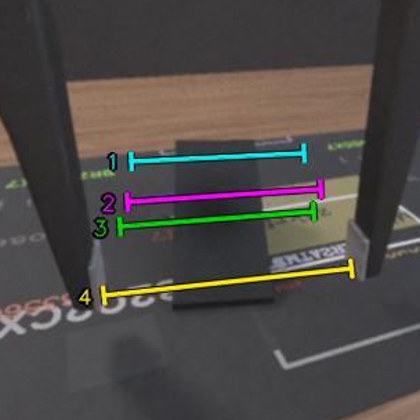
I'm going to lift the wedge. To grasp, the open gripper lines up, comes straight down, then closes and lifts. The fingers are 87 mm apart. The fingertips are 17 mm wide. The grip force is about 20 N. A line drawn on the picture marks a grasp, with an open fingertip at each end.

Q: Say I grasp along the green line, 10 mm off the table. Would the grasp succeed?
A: Yes
